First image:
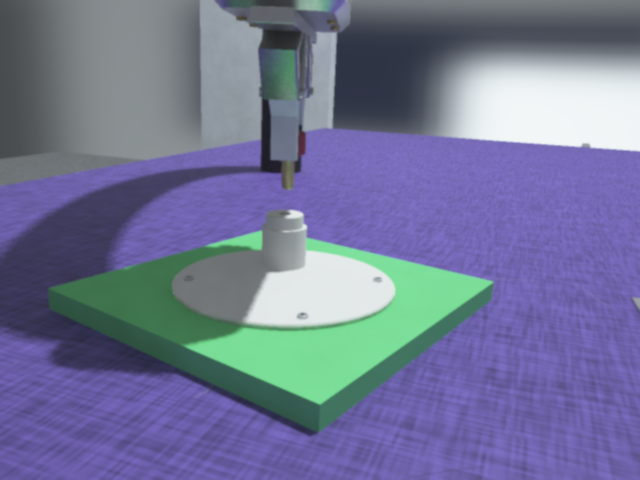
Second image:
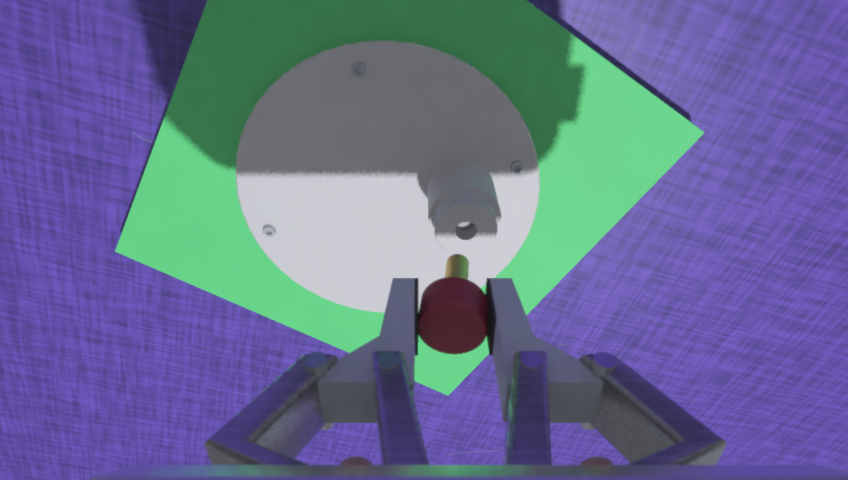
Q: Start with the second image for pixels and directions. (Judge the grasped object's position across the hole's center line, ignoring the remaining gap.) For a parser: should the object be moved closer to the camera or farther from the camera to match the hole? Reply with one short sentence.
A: It should be moved closer to the camera.
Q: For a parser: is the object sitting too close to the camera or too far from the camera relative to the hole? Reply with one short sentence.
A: It is too far from the camera.
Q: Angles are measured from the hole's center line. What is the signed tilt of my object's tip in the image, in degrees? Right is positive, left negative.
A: 6.2°
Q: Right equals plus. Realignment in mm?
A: 3 mm
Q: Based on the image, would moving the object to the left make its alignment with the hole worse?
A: Yes
